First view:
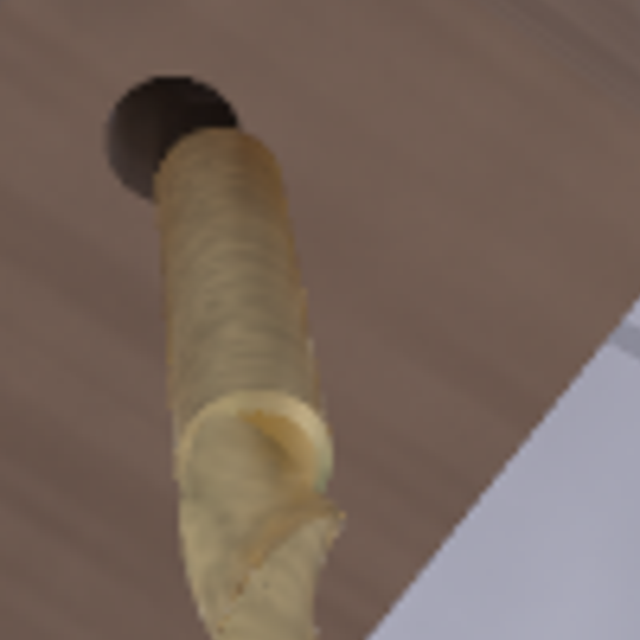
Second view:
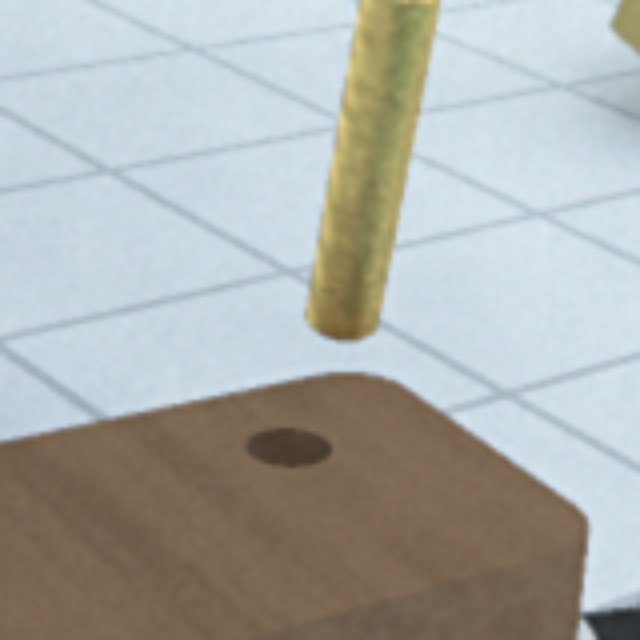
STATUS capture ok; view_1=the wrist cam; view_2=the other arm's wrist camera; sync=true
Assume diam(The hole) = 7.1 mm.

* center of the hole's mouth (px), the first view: (173, 141)
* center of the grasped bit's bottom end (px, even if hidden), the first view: (218, 182)
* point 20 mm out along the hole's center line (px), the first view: (127, 295)
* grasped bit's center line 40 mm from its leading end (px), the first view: (274, 620)
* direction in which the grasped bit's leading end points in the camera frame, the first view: [-0.15, -0.24, 0.96]
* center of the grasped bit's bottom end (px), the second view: (340, 327)
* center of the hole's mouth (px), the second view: (288, 447)
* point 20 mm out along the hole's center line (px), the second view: (297, 216)
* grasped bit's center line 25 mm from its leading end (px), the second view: (394, 31)
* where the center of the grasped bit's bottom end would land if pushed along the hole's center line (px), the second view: (334, 447)
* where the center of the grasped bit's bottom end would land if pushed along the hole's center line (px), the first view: (237, 108)
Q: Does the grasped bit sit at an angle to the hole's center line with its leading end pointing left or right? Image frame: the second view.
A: left
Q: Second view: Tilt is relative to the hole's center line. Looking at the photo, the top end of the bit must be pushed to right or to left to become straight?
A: left
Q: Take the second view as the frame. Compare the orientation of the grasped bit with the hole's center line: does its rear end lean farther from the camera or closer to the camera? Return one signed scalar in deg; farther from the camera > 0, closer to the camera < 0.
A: -4
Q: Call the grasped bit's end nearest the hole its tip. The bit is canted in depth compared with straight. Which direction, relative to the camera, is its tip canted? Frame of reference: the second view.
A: Away from the camera
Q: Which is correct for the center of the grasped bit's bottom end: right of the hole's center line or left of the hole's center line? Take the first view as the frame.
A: right
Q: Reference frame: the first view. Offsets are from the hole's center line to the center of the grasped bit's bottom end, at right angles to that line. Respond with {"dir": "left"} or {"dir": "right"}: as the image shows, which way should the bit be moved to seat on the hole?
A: {"dir": "left"}
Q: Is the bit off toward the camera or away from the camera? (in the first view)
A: toward the camera
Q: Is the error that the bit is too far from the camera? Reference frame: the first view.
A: No
